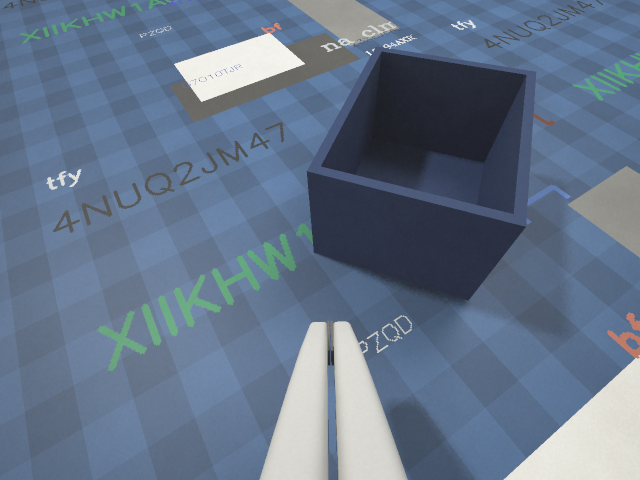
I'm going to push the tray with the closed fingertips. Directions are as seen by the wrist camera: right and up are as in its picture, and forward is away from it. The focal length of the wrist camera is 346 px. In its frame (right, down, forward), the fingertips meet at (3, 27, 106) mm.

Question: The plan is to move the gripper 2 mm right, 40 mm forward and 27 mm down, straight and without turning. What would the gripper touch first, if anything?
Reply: The table

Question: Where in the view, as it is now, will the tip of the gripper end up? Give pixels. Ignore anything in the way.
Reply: (330, 367)
